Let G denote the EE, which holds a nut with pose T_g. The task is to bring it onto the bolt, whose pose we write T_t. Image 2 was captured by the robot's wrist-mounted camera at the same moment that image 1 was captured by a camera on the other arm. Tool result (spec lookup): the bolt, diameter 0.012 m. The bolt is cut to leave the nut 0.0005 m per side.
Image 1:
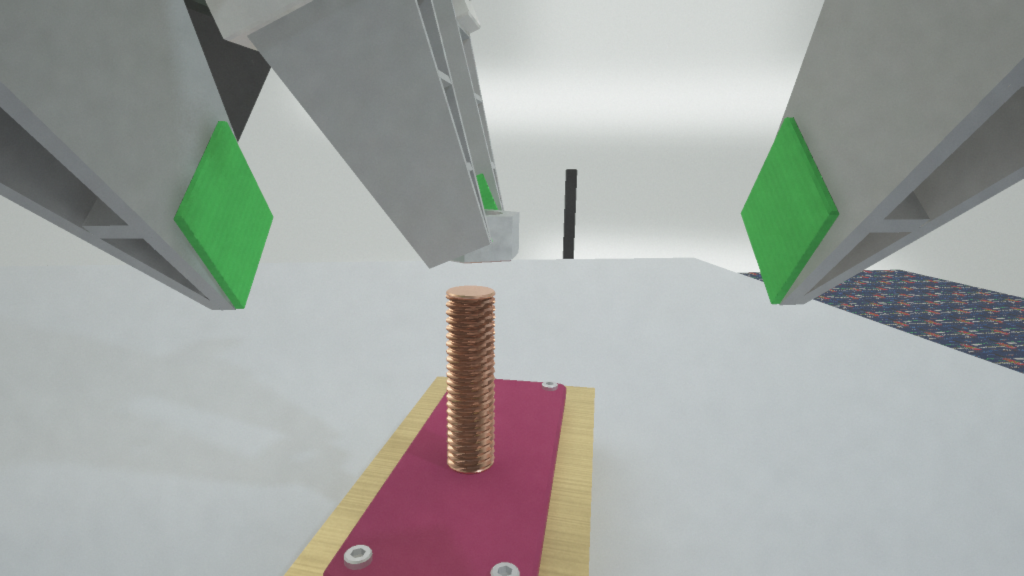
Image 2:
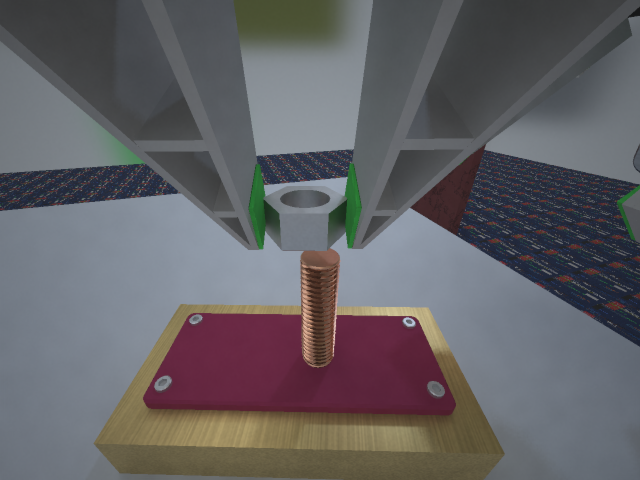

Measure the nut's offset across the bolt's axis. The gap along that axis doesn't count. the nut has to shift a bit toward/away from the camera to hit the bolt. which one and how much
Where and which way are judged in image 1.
toward, 4.1 mm
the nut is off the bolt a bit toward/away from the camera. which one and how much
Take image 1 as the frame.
away, 4.1 mm
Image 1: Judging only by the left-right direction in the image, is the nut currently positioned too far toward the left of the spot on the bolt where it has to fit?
No
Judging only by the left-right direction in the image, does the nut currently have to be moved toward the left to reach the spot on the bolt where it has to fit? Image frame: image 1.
Yes
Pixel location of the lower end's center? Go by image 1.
[475, 255]
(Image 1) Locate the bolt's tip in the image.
[470, 290]
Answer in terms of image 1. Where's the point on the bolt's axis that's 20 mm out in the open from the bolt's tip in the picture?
[470, 204]
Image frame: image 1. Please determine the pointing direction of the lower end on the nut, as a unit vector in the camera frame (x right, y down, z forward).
[-0.02, 0.98, 0.22]
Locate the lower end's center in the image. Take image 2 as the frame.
[305, 232]
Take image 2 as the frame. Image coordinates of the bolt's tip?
[320, 256]
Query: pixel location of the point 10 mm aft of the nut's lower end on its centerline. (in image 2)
[305, 198]
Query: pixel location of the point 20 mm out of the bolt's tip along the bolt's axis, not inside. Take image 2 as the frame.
[321, 189]
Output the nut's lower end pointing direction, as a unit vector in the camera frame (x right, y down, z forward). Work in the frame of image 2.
[0.00, 0.86, 0.50]
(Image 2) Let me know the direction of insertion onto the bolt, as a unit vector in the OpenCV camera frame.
[0.00, 0.86, 0.50]
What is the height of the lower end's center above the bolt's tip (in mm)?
7.5
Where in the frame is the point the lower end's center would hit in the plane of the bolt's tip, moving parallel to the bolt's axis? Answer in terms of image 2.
[305, 255]
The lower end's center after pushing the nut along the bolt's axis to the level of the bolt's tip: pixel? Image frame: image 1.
[475, 286]
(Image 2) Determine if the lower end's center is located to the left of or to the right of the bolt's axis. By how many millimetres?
4.2 mm left
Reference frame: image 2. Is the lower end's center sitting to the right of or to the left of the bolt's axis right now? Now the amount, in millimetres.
4.2 mm left
